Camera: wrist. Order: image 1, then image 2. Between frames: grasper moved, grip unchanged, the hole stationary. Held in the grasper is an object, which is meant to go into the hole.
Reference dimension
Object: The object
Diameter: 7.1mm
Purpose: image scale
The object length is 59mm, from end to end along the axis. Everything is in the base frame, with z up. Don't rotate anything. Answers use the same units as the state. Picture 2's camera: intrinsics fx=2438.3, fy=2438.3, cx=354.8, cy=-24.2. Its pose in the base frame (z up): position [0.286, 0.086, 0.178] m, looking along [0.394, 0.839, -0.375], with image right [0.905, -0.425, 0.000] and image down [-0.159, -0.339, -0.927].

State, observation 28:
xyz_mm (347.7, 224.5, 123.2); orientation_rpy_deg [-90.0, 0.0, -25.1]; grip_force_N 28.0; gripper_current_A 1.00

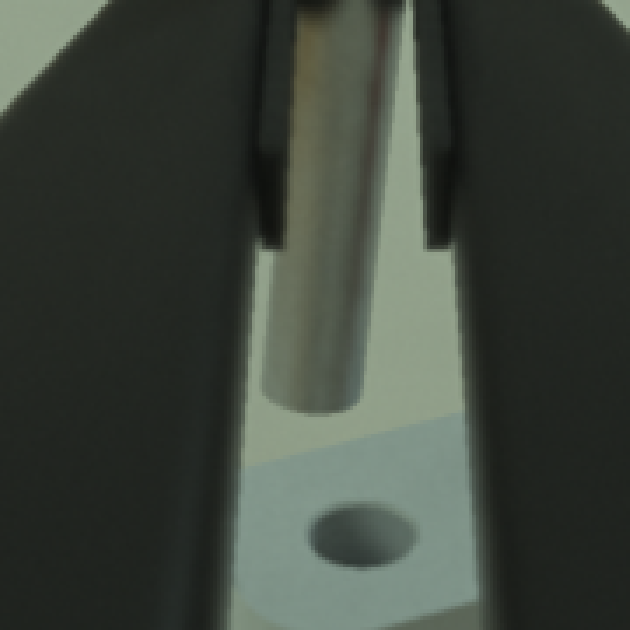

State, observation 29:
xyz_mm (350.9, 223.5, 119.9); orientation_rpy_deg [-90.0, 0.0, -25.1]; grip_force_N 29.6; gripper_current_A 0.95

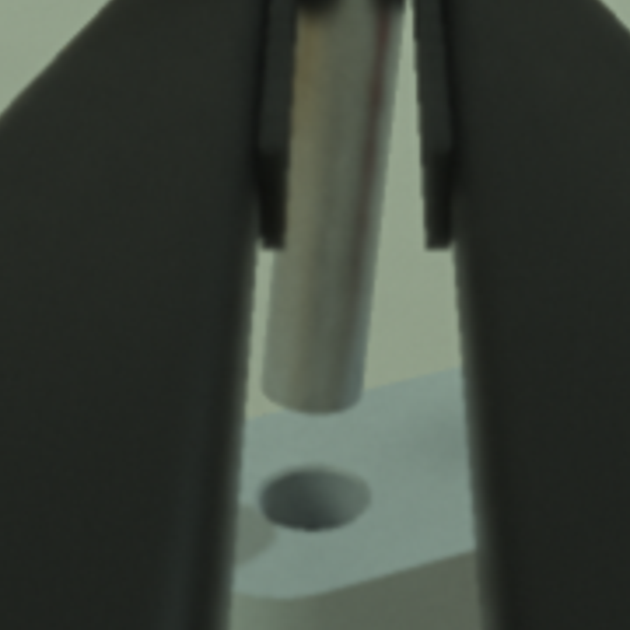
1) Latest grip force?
29.6 N
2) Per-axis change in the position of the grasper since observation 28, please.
(3.2, -1.0, -3.3)
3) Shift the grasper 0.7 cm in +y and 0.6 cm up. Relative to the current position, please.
(0.0, 7.0, 6.0)
